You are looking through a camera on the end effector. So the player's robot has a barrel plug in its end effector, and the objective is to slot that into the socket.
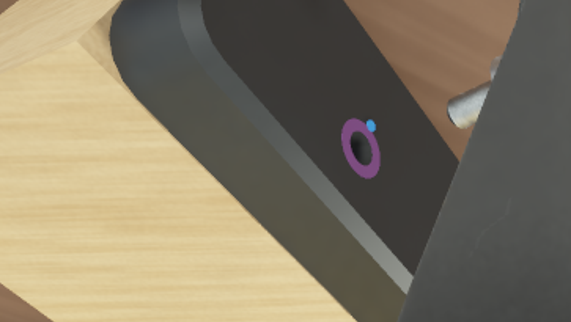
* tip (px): [453, 115]
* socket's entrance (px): [361, 148]
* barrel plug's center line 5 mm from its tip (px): [478, 103]
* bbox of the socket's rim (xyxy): [349, 131, 372, 165]
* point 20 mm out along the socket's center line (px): [468, 110]
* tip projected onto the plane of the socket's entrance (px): [371, 144]
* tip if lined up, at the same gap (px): [445, 118]
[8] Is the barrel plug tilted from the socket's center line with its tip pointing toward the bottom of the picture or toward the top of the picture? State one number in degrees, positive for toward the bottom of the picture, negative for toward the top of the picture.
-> 4.4
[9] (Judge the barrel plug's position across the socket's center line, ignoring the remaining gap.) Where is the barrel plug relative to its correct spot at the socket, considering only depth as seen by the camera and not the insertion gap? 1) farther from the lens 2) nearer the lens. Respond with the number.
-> 1
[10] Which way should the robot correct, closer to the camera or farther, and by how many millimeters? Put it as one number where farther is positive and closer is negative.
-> -3 mm
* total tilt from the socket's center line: 5.5°
